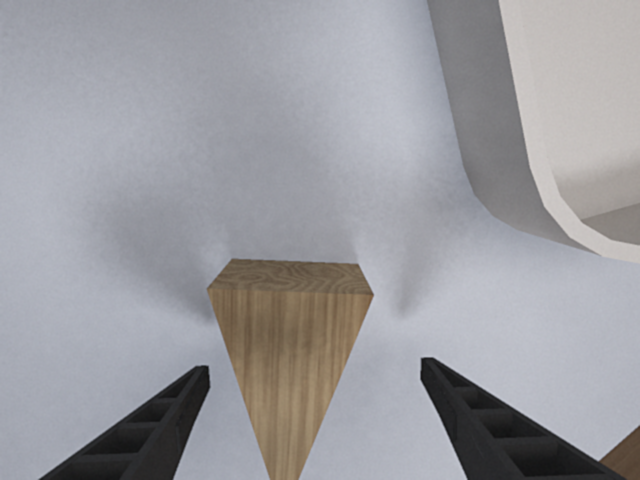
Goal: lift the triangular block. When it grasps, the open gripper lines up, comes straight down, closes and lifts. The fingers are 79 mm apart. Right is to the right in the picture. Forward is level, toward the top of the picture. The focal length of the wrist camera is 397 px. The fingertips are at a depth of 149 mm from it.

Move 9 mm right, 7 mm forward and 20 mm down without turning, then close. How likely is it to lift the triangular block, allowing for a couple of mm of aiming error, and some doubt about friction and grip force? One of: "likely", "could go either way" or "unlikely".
could go either way
